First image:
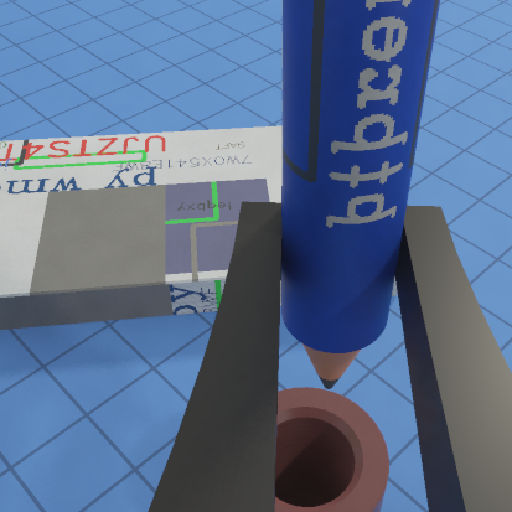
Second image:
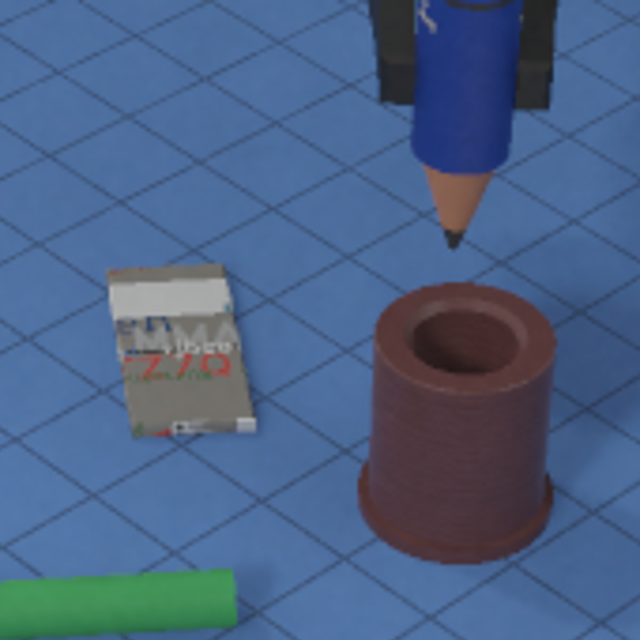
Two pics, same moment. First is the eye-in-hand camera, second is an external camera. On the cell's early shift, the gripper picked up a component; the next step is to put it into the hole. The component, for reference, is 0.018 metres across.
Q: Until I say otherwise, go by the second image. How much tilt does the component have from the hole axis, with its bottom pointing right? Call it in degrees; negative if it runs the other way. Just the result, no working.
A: -1
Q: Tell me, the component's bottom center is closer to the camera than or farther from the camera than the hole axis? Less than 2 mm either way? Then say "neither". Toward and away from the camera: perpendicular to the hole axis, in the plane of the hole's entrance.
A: Closer
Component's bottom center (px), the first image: (328, 385)
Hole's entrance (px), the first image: (306, 455)
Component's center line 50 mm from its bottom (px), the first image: (345, 178)
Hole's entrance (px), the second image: (465, 336)
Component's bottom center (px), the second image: (453, 246)
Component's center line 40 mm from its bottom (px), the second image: (466, 58)
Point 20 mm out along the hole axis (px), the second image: (471, 248)
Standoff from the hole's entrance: 21.9 mm
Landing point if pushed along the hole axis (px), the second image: (447, 342)
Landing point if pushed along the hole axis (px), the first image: (322, 445)
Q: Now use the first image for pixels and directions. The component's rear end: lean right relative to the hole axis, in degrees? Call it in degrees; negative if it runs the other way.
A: -1
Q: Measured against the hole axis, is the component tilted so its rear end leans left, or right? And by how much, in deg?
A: Left, 1°
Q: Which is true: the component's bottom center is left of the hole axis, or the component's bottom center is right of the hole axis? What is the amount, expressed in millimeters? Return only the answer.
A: Right, 3.2 mm
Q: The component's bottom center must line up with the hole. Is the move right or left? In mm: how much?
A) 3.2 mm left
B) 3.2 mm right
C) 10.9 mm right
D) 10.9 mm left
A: A
